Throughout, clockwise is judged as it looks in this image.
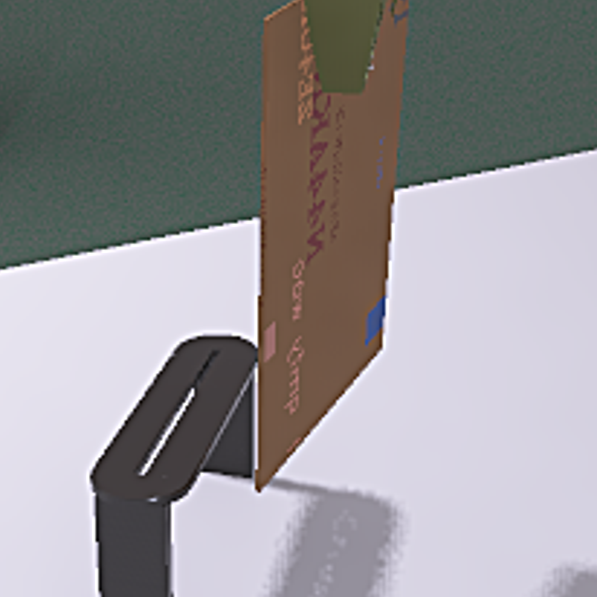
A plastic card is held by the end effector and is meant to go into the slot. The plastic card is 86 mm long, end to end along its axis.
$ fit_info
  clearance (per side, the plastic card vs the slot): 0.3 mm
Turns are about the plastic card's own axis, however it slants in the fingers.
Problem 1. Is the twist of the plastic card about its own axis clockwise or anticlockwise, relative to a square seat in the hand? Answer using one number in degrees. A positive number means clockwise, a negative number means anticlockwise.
15
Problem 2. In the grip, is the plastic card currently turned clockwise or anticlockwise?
clockwise
